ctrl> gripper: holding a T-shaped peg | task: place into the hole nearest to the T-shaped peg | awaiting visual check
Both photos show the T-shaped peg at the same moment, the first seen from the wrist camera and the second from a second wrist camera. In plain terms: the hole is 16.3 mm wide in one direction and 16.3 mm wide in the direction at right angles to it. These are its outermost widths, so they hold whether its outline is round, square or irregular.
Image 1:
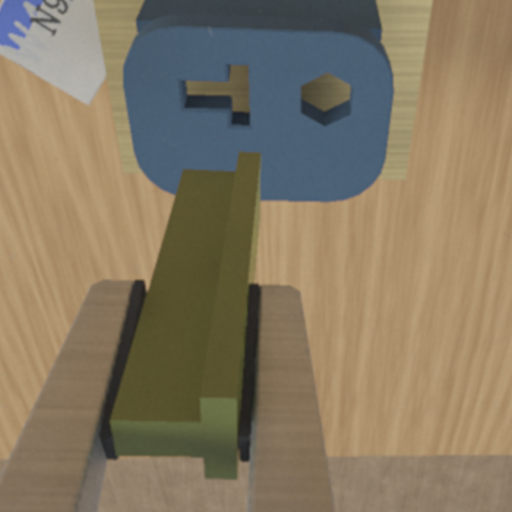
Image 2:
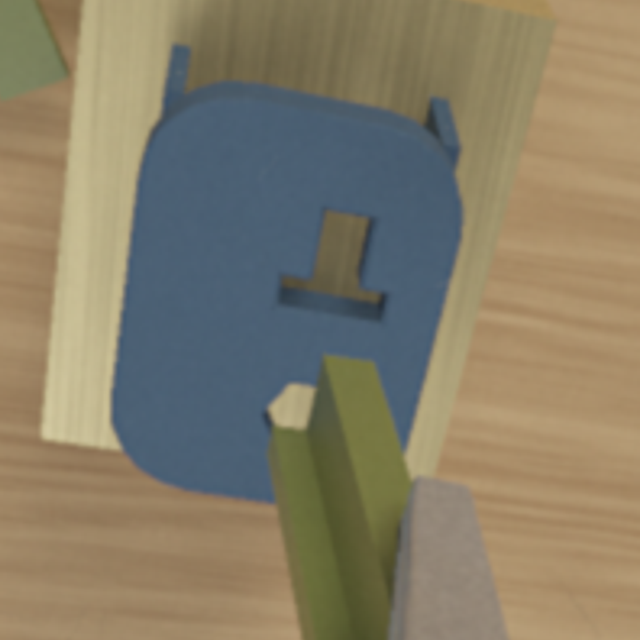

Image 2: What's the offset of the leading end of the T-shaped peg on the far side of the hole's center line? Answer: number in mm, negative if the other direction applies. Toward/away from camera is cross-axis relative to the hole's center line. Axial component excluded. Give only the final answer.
+4.1
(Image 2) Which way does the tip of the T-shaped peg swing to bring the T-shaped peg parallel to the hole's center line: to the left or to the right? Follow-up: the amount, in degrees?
6° right
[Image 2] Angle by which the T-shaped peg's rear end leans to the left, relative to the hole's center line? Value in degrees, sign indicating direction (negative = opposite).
-6
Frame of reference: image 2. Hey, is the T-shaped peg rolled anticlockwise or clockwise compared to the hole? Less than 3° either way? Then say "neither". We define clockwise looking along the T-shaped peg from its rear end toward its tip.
neither
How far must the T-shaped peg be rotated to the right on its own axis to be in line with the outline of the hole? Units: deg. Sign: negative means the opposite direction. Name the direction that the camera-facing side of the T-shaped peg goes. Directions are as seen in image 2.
-1
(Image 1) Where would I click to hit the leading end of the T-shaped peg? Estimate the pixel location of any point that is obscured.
[222, 185]
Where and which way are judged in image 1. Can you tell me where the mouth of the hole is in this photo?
[216, 96]
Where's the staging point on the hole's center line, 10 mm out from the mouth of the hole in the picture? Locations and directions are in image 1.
[212, 117]
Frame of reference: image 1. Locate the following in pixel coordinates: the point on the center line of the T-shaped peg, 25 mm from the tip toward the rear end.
[209, 253]
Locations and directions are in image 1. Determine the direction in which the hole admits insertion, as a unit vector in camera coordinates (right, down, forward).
[-0.03, -0.67, 0.74]
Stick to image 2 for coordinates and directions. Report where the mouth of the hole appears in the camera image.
[339, 267]
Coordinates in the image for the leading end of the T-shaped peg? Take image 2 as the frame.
[335, 410]
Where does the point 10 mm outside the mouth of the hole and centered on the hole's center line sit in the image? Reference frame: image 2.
[342, 295]
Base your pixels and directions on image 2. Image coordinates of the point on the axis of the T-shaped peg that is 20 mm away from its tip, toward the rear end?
[357, 491]
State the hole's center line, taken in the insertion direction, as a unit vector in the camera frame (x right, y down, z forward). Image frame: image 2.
[-0.07, -0.60, 0.80]
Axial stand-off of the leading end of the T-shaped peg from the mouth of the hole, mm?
36.3 mm
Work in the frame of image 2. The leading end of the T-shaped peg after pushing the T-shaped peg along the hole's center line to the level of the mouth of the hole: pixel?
[328, 293]
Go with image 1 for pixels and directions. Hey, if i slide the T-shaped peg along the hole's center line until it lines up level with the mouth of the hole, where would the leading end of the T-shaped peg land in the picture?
[234, 100]
